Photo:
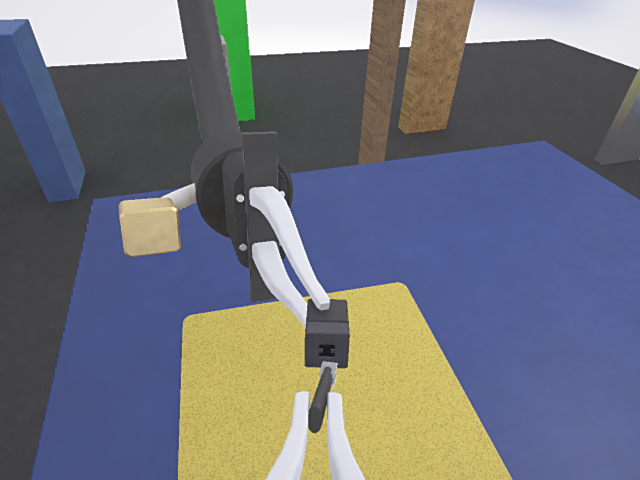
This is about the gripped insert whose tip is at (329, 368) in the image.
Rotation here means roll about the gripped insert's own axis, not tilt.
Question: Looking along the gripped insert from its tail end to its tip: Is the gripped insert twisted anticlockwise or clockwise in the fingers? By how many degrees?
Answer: Clockwise, 1°
